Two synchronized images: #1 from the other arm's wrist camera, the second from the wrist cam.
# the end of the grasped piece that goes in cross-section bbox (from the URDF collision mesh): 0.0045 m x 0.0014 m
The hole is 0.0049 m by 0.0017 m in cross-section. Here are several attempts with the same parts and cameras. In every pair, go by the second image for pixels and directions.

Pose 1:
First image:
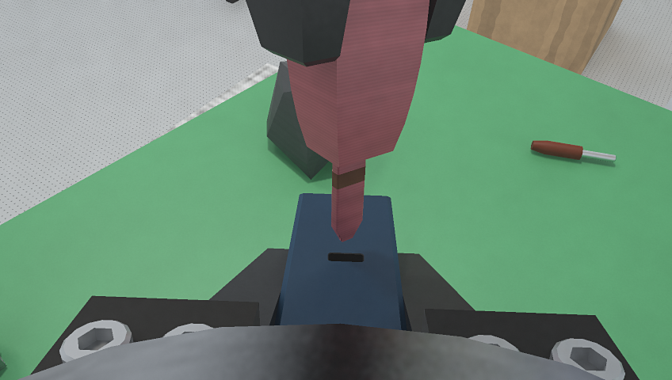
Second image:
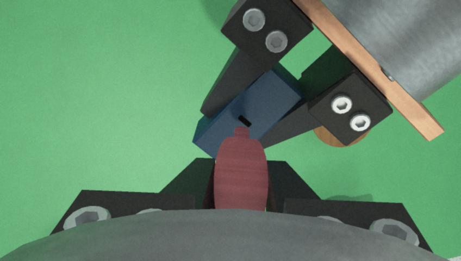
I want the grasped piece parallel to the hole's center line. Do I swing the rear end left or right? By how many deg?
0.0°
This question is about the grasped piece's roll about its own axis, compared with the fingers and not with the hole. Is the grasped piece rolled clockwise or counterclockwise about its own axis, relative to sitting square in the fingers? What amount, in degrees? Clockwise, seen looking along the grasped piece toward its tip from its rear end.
Clockwise, 3.4°
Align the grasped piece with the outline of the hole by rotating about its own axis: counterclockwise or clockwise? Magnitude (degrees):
Clockwise, 37.6°
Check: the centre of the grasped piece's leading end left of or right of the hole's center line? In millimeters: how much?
Left, 0.9 mm
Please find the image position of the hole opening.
(244, 121)

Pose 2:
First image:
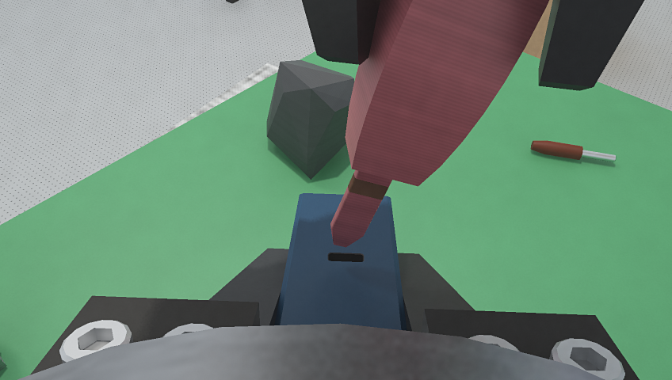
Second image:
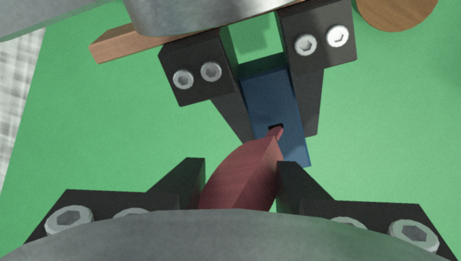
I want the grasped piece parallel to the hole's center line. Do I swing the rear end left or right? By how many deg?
Right, 19.4°
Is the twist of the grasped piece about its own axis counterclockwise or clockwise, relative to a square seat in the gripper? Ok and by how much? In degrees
Counterclockwise, 26.2°
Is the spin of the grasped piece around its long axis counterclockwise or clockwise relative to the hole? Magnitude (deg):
Counterclockwise, 8.0°
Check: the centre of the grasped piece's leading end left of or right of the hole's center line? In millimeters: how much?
Right, 0.8 mm
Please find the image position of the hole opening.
(275, 127)

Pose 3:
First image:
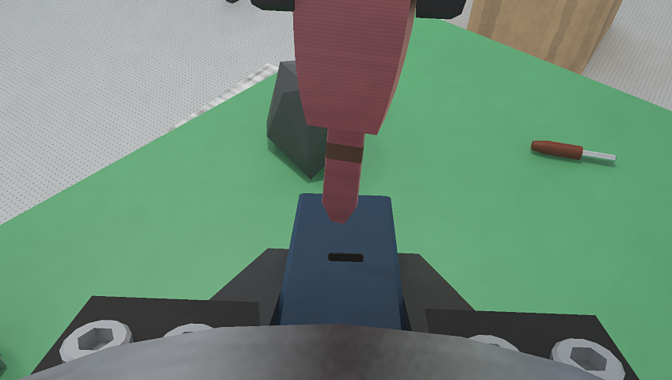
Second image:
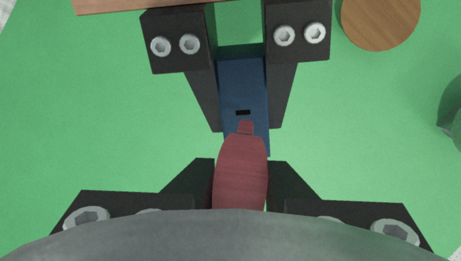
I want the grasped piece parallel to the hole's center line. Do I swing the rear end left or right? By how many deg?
Right, 2.8°
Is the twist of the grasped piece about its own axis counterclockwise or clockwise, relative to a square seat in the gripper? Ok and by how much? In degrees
Clockwise, 4.4°
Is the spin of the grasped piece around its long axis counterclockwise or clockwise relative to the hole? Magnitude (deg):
Clockwise, 11.1°
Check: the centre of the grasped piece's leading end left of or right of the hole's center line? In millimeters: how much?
Right, 1.2 mm
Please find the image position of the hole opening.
(242, 112)

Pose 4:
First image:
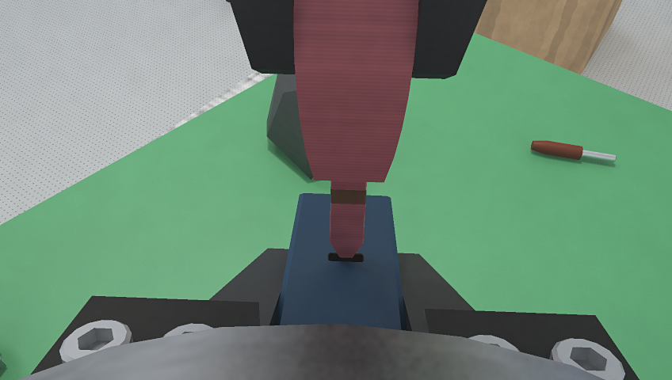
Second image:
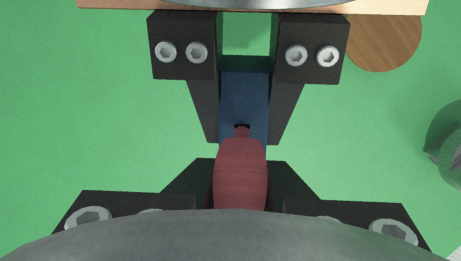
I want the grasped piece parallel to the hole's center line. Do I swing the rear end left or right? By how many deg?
0.0°
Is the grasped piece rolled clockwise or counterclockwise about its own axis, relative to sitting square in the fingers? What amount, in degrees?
0.0°
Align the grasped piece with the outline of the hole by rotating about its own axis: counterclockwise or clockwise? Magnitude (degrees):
0.0°
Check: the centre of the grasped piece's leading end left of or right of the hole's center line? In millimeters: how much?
0.0 mm
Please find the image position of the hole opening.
(241, 126)
